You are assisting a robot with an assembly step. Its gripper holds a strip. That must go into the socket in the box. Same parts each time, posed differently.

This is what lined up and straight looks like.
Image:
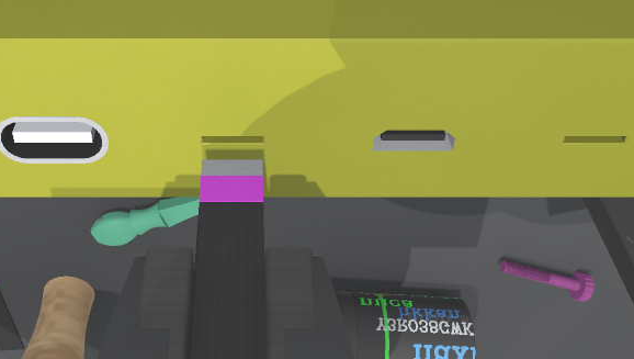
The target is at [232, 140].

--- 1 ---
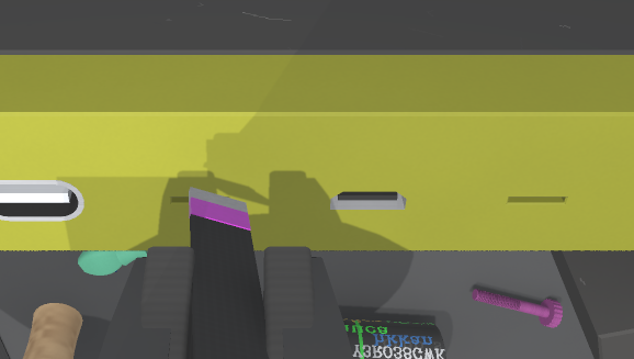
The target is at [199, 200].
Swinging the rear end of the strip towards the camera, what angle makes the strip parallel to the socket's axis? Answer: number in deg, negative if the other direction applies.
-19

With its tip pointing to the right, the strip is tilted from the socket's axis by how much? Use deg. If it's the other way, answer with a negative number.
-3

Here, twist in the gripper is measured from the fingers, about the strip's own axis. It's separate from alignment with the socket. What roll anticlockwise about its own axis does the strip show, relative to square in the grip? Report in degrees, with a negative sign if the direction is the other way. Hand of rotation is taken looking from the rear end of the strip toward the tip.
-19

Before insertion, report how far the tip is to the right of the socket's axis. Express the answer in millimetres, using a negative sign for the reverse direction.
3.2
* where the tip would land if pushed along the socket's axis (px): [218, 167]
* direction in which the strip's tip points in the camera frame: [-0.08, -0.31, 0.95]

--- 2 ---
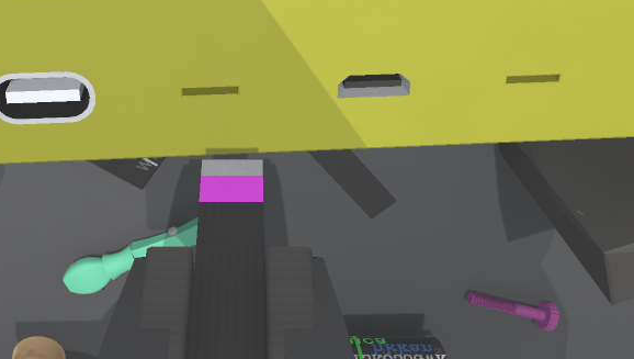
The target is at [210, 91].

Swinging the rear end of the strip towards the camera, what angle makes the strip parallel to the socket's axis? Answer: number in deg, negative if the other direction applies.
11

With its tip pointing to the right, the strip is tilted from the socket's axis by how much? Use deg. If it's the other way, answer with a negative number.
5

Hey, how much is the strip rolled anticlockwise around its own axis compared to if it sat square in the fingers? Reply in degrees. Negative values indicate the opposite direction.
0

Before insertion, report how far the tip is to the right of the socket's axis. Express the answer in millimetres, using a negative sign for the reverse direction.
2.8
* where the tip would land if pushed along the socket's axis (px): [226, 107]
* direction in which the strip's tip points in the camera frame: [0.00, -0.59, 0.81]

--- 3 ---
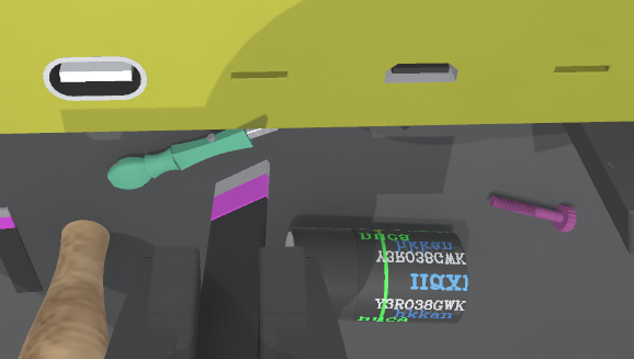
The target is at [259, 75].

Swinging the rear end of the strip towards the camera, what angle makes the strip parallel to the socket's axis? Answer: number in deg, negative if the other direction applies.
-9

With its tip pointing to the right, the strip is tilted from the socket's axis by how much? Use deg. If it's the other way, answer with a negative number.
4

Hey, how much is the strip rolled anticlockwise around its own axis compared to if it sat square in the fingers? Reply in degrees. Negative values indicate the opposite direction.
31

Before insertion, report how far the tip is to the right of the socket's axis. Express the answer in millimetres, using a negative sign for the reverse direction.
-3.9
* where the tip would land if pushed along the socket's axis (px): [239, 83]
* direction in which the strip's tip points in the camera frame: [0.05, -0.50, 0.86]

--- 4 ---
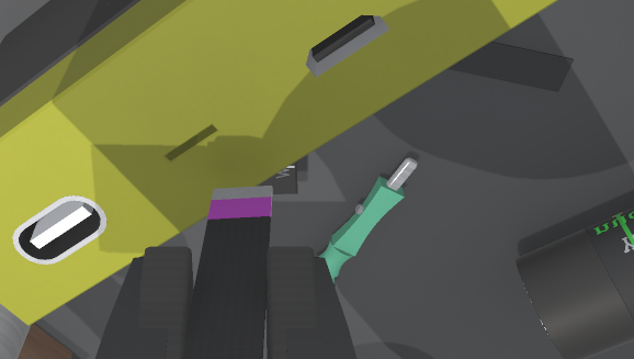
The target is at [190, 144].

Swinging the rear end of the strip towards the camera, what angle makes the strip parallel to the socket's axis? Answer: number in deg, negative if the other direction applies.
-8

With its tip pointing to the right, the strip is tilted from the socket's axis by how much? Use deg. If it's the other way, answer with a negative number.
3

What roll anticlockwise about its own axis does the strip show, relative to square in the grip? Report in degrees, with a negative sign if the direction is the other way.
5

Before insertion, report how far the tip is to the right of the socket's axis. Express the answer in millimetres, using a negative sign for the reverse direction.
9.7
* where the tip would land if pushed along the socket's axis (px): [243, 181]
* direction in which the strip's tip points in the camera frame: [0.05, -0.37, 0.93]

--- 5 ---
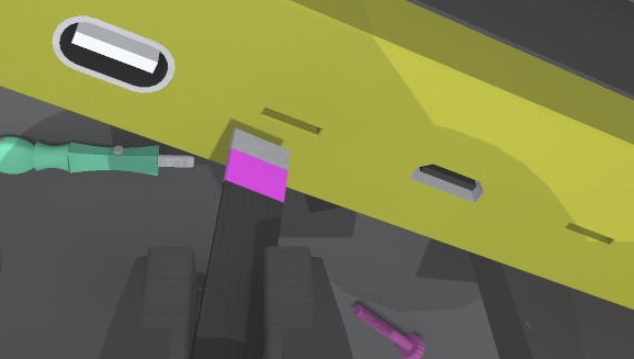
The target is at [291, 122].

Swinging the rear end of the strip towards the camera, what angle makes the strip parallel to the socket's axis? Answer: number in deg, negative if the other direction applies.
14

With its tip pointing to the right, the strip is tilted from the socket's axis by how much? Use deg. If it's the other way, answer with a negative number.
9

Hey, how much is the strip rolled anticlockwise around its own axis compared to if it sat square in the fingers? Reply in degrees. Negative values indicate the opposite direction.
-26

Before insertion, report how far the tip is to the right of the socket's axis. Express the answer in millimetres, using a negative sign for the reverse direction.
-5.1
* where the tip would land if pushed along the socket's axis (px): [261, 121]
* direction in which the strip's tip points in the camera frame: [0.14, -0.76, 0.63]

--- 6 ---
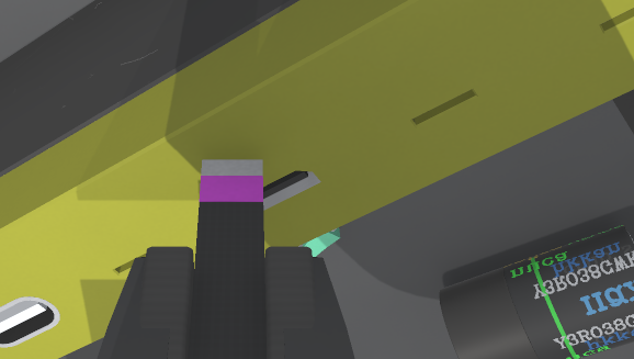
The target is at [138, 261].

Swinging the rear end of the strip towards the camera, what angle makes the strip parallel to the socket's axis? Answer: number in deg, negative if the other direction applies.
0

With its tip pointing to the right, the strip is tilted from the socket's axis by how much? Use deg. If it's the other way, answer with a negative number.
0

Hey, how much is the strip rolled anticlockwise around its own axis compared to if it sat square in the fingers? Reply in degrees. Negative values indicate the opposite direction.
0

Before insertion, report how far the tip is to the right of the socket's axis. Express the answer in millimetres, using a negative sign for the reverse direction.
15.0
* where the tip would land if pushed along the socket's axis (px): [232, 161]
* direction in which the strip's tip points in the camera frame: [0.00, -0.59, 0.81]

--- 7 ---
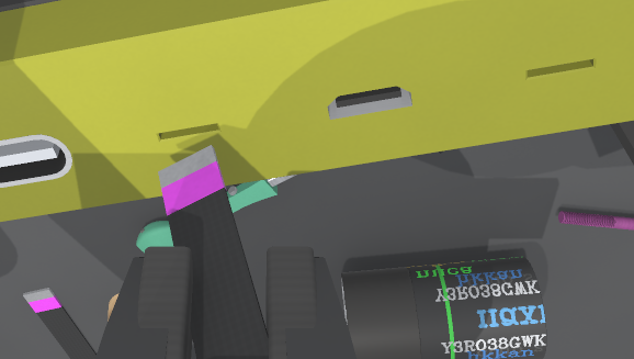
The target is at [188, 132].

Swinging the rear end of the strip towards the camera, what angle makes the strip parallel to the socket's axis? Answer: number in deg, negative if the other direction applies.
1

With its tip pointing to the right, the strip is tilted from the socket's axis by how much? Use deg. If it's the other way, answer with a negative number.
-13

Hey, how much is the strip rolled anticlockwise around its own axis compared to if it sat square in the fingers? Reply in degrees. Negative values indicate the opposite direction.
24

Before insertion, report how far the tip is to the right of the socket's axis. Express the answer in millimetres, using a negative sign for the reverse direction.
0.0
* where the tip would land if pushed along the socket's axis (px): [188, 133]
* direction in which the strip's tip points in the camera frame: [-0.23, -0.61, 0.76]
